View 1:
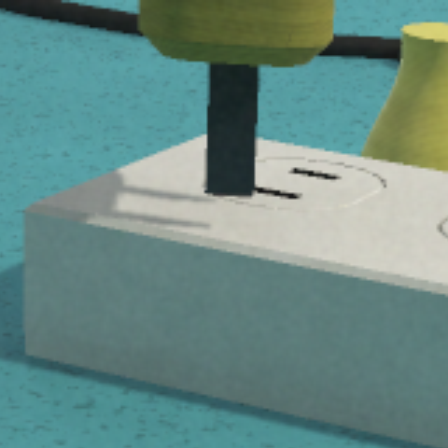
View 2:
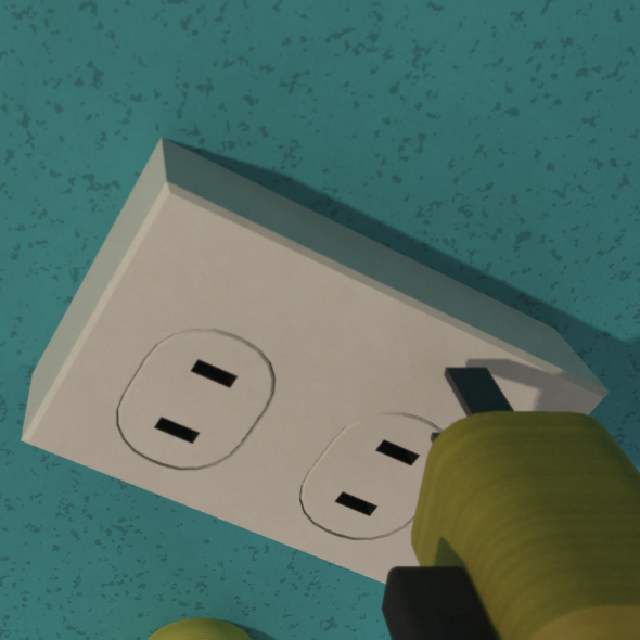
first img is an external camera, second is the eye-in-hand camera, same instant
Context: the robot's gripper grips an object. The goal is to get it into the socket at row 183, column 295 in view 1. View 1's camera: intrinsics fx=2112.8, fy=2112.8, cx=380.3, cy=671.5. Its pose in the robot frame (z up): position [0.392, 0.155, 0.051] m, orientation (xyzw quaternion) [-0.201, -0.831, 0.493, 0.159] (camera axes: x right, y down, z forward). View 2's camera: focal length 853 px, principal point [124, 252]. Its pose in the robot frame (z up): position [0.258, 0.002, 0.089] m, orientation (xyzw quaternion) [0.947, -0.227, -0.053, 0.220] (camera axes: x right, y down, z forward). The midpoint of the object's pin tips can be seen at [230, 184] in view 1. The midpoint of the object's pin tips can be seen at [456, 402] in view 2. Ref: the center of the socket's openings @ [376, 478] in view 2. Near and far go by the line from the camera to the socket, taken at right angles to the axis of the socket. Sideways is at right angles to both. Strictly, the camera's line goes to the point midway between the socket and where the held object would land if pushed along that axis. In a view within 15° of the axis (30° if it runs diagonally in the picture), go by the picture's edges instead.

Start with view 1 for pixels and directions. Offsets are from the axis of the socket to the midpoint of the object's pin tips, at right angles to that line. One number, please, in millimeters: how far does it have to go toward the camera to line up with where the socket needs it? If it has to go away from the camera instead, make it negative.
-19.4 mm
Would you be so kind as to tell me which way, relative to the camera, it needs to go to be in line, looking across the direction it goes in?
Away from the camera
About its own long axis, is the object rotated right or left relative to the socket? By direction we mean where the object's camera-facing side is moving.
Right
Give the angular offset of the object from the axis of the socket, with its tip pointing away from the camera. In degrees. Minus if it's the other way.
-2
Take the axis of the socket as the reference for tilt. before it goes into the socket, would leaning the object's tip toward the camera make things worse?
yes
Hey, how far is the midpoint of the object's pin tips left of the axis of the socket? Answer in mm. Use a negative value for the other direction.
8.9
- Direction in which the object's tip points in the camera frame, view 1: [-0.07, 0.90, 0.44]
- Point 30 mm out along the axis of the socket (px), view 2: [432, 622]
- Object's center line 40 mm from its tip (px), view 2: [573, 615]
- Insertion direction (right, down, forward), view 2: [0.00, -0.44, 0.90]
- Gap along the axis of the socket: 4.5 mm
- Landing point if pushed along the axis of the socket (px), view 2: [447, 386]
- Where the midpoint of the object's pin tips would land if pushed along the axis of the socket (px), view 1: [229, 217]
